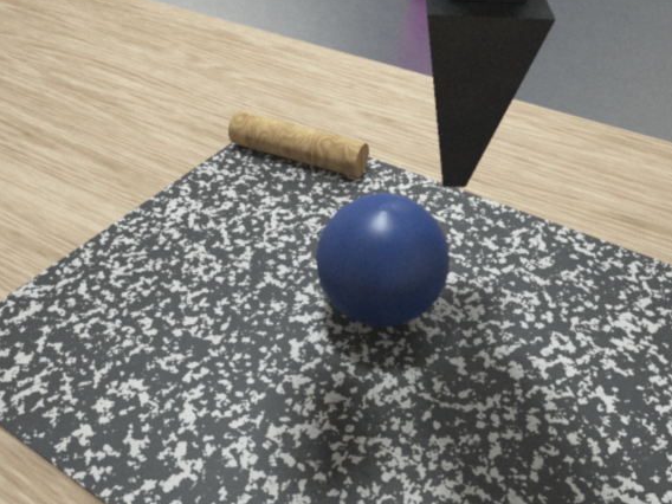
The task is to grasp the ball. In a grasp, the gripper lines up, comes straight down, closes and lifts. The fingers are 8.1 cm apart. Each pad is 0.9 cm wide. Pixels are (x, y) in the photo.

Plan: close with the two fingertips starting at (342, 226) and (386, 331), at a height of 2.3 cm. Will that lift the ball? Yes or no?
Yes
